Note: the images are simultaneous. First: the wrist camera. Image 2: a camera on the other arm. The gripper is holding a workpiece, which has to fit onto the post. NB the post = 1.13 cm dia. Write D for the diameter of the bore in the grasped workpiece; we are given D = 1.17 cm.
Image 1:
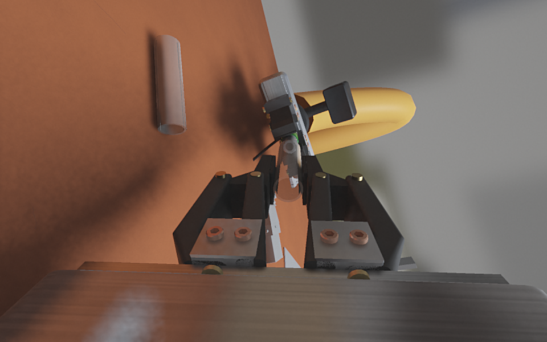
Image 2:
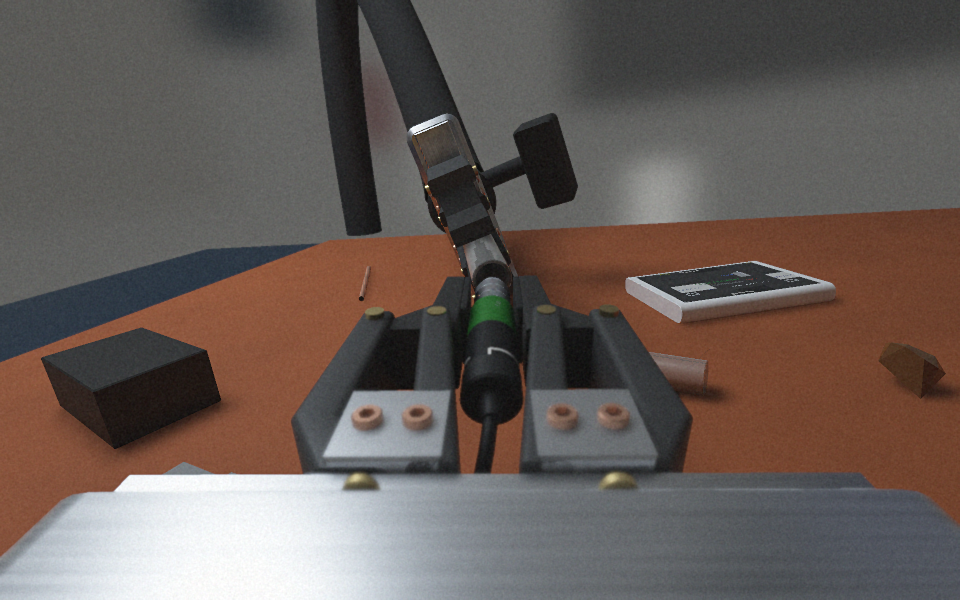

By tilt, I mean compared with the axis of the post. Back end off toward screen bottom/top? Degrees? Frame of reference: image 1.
Toward screen bottom, 8°
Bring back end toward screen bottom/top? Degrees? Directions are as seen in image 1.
Toward screen top, 8°
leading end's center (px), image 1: [289, 149]
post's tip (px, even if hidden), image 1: [289, 146]
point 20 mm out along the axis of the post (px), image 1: [289, 153]
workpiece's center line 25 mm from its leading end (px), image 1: [288, 164]
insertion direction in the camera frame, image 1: [0.05, -0.28, 0.96]
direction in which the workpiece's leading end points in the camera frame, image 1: [0.05, -0.41, 0.91]
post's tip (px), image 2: [492, 289]
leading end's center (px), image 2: [492, 279]
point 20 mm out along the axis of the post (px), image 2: [492, 268]
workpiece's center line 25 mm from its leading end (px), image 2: [484, 259]
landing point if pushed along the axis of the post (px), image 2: [492, 289]
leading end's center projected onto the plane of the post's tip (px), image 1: [289, 146]
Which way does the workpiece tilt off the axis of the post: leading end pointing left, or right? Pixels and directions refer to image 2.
right
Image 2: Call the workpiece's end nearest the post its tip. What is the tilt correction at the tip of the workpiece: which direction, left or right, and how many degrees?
Left, 7°
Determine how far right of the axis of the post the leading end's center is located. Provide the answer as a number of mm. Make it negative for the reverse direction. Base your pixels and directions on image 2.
0
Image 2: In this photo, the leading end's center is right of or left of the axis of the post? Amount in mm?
0 mm
